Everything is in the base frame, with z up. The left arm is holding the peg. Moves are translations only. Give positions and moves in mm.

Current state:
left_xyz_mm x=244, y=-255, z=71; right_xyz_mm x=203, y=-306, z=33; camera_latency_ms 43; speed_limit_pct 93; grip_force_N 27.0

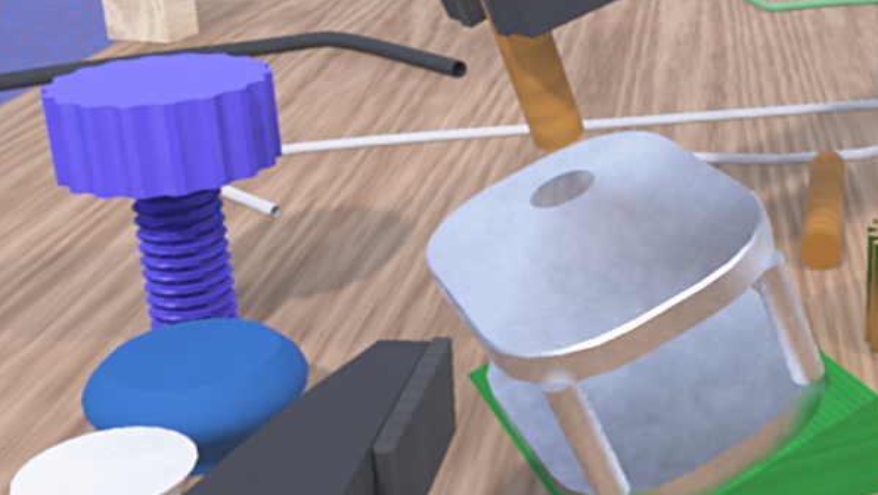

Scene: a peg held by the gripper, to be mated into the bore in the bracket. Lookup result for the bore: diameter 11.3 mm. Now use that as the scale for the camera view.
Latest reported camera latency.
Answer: 43 ms

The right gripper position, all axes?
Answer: x=203, y=-306, z=33
